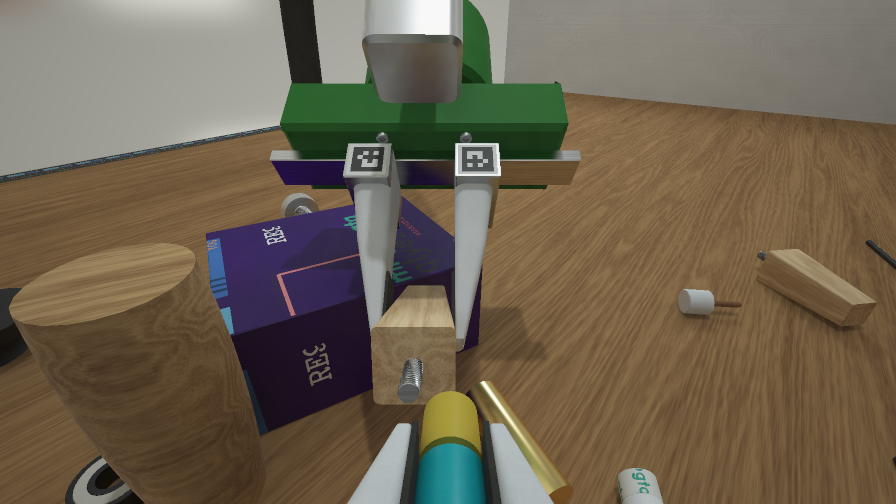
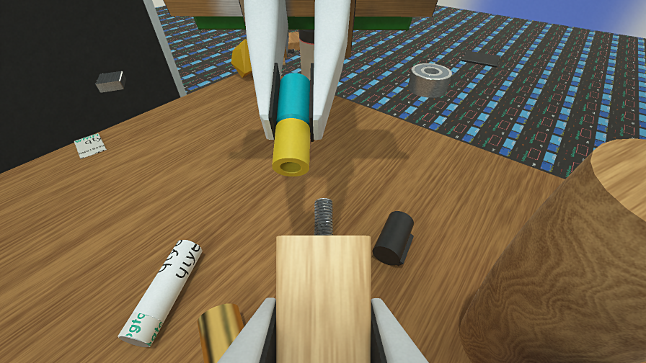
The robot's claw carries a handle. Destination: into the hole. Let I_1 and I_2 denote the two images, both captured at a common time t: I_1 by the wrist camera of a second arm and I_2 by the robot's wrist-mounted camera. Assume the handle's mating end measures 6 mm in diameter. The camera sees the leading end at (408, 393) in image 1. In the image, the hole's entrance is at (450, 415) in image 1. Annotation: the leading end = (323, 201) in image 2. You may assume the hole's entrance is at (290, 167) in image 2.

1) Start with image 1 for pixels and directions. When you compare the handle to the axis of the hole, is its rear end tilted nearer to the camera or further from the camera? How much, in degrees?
0°

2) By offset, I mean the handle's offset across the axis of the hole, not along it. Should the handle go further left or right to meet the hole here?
right

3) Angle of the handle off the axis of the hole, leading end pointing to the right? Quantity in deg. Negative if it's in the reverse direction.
0

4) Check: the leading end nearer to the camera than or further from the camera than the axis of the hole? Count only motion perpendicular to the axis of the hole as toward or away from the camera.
Further

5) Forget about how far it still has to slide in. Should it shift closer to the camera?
Yes
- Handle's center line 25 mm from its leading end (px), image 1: (416, 351)
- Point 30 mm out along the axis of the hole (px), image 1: (450, 356)
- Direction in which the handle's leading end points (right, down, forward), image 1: [0.00, 0.20, -0.98]
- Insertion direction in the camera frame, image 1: [0.00, 0.20, -0.98]
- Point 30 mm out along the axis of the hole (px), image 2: (285, 259)
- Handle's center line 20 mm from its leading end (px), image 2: (323, 265)
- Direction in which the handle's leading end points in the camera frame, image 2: [0.00, -0.89, 0.45]
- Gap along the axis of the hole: 12 mm
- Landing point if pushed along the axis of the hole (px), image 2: (323, 169)
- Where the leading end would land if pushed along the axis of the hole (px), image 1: (403, 420)
